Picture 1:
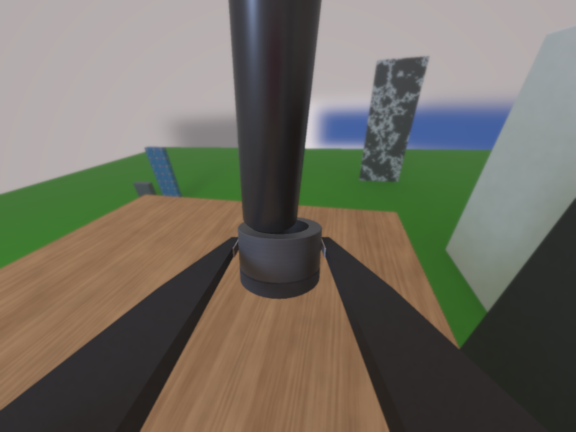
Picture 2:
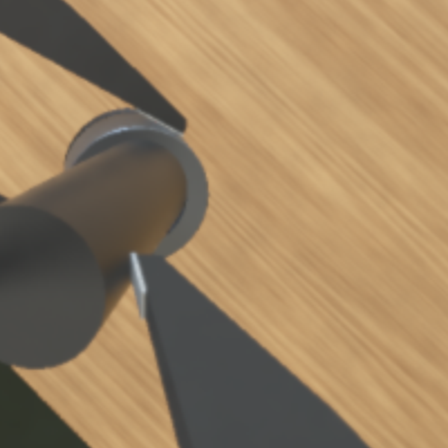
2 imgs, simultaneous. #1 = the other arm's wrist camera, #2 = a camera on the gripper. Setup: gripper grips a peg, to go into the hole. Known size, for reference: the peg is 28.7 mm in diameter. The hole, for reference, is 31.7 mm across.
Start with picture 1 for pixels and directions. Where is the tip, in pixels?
[270, 215]

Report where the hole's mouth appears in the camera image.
[280, 225]

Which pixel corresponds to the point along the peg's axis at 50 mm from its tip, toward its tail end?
[272, 110]

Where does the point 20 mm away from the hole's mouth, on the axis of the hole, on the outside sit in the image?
[280, 188]

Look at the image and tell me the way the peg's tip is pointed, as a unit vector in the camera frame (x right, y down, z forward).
[-0.07, 0.83, 0.55]

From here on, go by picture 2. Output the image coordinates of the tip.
[139, 187]

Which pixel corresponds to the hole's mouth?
[136, 198]

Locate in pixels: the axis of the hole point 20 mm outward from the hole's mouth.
[144, 222]

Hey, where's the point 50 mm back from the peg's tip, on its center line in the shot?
[89, 230]

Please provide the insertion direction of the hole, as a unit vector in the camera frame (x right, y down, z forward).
[-0.04, -0.30, 0.95]

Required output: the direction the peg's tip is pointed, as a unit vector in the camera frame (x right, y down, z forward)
[0.30, -0.18, 0.94]

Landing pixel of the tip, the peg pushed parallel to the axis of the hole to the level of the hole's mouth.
[137, 181]

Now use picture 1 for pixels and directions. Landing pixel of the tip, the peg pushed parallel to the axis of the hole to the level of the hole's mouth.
[270, 226]

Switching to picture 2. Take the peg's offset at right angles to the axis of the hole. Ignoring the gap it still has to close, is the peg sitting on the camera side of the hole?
Yes

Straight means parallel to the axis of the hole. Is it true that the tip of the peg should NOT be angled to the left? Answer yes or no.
no

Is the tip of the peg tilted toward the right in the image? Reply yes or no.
yes

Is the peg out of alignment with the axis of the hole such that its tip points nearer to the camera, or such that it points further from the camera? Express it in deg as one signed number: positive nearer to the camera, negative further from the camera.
-13

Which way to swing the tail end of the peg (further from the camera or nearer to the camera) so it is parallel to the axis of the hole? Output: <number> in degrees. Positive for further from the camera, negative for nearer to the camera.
+13

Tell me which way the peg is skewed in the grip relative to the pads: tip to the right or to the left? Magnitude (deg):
Right, 19°
